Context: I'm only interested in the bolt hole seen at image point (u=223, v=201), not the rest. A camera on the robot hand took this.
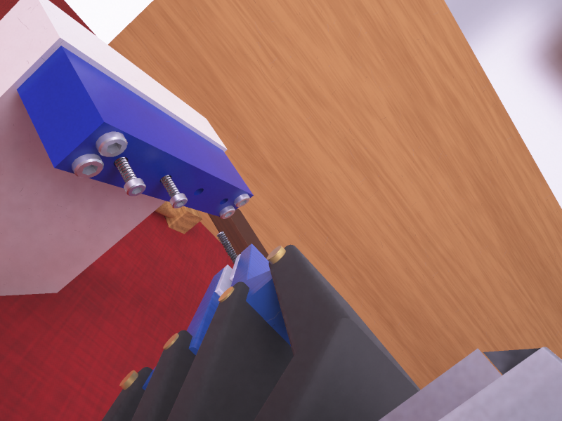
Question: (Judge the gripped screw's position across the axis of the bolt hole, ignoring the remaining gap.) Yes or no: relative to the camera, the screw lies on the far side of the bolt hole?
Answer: No
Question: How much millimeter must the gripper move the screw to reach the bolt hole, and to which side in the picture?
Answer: 7 mm to the right
